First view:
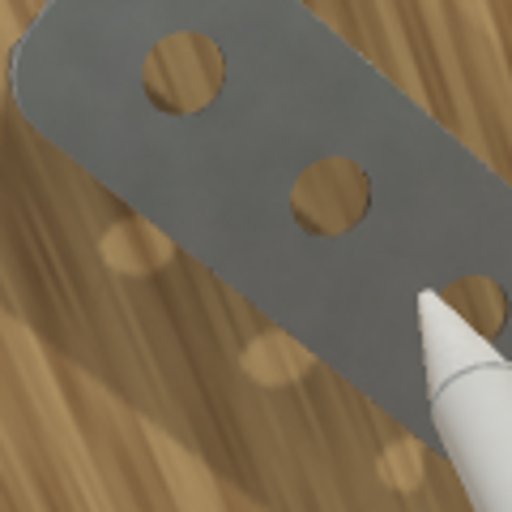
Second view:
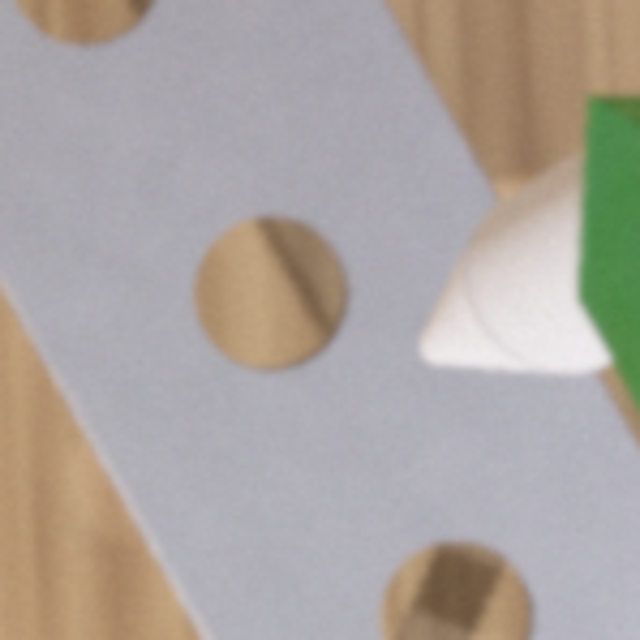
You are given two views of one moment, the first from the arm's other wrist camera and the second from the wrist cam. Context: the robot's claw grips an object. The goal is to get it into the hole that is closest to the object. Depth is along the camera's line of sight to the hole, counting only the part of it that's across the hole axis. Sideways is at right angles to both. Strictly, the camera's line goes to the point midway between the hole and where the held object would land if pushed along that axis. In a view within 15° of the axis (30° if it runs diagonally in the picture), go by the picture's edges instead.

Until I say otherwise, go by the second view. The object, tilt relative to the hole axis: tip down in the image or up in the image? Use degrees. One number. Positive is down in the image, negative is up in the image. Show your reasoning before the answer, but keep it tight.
Tip at [436, 345]
10 mm back along its center line: [502, 309]
If it were straight, that would be at [487, 373]
The difference has a component of 63.8 px up in the image
At about 18.39 px/mm, that's 63.8 / 18.39 = 3.5 mm
Its tail end leans asin(3.5 / 10) = 20° that way, so its tip points down in the image
=> +20
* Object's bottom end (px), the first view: [426, 297]
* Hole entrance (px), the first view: [331, 198]
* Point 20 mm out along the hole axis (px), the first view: [382, 239]
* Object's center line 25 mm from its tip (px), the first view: [506, 454]
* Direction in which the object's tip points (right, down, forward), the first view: [-0.09, -0.66, 0.75]
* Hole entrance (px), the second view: [271, 293]
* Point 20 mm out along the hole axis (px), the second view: [346, 337]
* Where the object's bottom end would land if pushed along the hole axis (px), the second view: [286, 265]
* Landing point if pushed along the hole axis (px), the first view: [328, 214]
